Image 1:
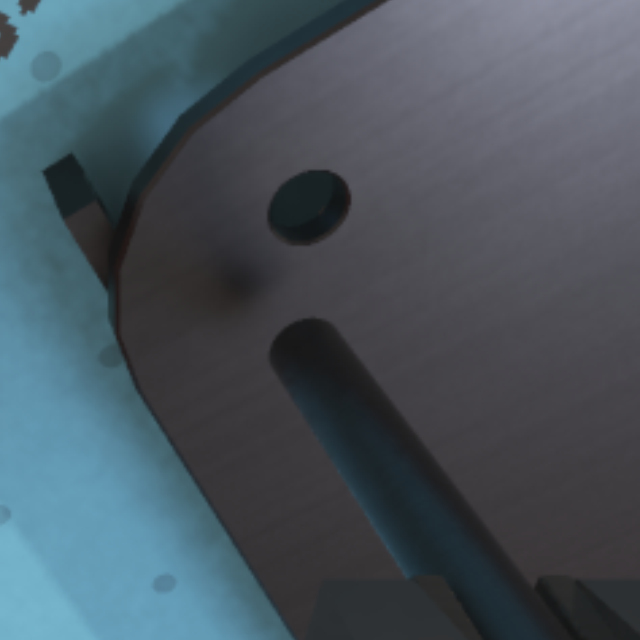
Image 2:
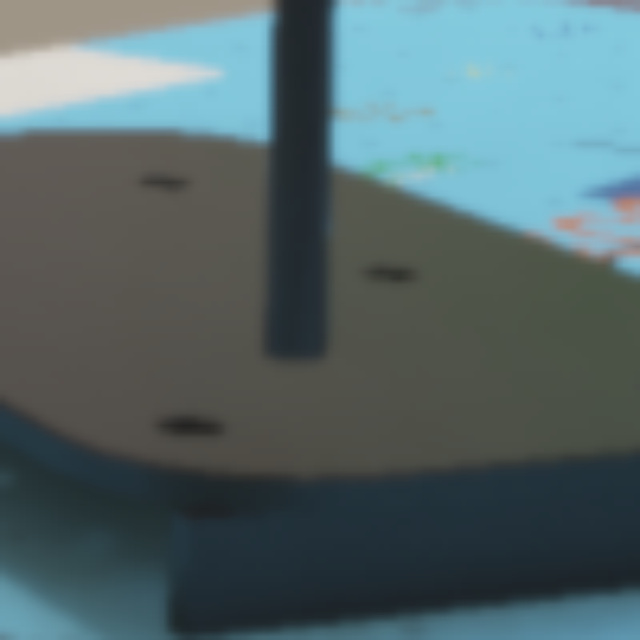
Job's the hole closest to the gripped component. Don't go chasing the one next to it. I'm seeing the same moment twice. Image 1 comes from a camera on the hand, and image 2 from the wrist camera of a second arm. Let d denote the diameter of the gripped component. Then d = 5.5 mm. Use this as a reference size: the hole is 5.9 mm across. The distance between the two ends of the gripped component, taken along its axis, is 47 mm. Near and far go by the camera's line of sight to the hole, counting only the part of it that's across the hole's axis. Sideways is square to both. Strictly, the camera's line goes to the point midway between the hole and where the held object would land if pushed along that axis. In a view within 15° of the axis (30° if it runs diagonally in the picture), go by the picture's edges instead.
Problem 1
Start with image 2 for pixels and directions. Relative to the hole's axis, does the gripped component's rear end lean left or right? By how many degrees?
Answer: left, 2 degrees

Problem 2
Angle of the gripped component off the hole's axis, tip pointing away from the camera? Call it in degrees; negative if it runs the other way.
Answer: 0

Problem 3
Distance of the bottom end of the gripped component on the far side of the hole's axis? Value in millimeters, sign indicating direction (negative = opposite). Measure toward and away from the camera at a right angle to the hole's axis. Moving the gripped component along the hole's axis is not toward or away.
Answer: -1.4

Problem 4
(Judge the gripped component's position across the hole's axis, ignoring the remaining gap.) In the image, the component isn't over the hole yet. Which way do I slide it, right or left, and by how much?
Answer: Left, 8.5 mm

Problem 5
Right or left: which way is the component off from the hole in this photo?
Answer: It's off to the right.

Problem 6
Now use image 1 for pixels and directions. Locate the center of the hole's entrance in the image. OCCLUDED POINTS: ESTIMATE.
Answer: (308, 208)

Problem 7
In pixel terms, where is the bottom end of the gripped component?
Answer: (305, 350)

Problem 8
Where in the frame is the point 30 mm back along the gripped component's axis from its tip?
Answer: (462, 575)

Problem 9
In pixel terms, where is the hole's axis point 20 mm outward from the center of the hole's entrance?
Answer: (402, 329)

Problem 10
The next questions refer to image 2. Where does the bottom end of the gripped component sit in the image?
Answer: (295, 354)

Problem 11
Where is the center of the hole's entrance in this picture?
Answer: (190, 426)

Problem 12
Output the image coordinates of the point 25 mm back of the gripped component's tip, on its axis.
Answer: (302, 61)

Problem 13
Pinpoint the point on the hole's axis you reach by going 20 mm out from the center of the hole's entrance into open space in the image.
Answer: (203, 196)

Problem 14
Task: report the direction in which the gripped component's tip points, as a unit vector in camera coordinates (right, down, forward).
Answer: [-0.03, 0.97, 0.25]

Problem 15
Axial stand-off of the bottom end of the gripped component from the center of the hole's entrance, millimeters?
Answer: 7.1 mm

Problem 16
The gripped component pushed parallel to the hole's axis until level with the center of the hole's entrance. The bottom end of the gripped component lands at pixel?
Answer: (290, 436)

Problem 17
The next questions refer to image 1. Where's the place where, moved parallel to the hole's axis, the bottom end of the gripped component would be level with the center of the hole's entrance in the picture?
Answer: (277, 307)
